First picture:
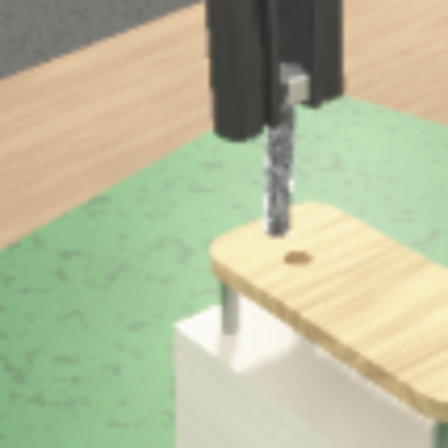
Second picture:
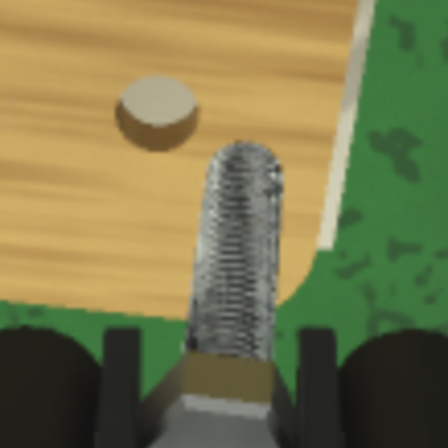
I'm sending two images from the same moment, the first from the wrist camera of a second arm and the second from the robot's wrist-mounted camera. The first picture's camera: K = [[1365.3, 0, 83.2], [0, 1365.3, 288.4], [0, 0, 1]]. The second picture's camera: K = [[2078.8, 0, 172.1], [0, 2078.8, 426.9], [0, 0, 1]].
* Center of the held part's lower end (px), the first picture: (276, 232)
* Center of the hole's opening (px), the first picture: (298, 258)
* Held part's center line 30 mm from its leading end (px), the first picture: (281, 104)
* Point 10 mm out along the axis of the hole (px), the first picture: (299, 220)
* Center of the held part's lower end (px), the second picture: (245, 174)
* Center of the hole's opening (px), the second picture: (157, 114)
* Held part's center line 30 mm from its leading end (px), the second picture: (223, 401)
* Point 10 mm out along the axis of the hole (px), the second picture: (153, 172)
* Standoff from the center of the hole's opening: 9.6 mm
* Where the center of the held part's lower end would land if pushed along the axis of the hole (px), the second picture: (244, 118)
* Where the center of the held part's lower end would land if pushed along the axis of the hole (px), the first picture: (275, 270)

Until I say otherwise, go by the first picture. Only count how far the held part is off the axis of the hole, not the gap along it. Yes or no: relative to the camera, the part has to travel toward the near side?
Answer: No

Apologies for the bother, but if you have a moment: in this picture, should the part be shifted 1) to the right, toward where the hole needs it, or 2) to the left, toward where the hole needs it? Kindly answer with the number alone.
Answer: 1

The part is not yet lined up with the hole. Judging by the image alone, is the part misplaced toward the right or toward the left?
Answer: Toward the left

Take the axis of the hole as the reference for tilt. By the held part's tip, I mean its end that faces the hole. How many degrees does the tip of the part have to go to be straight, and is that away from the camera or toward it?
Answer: 3°, away from the camera

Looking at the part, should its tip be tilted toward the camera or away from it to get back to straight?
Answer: away

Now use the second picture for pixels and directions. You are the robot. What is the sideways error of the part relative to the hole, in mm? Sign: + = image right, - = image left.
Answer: +6.9 mm

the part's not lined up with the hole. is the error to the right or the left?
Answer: to the right

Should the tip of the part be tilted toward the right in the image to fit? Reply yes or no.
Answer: no

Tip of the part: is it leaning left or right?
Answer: Right.
